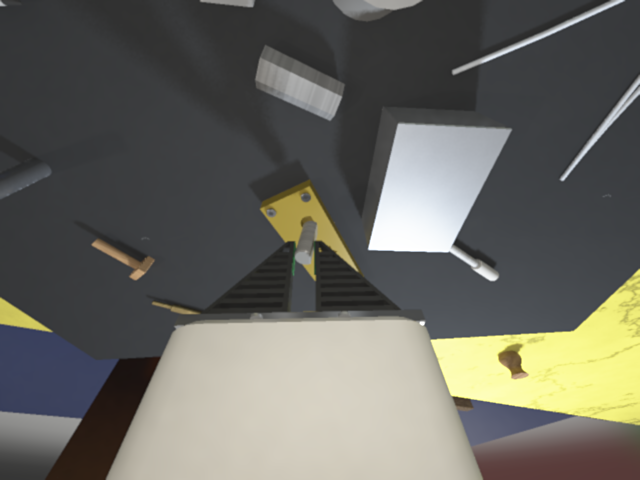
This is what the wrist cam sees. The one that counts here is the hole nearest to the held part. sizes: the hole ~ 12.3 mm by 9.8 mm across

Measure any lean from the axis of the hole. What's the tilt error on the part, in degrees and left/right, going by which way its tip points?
9° right
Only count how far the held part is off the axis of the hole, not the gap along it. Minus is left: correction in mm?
-2.0 mm
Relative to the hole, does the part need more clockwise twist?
No.
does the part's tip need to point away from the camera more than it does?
yes
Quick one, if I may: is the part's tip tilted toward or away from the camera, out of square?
Toward
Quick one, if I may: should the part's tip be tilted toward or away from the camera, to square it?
Away
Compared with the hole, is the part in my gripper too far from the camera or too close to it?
It's too close to the camera.
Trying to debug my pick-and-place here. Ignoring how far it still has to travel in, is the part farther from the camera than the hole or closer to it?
Closer
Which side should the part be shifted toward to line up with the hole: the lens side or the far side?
the far side
